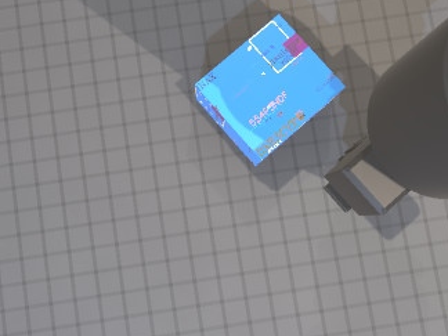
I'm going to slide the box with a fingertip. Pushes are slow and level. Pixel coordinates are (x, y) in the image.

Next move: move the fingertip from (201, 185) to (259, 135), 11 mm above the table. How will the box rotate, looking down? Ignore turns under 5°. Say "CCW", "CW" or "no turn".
CCW
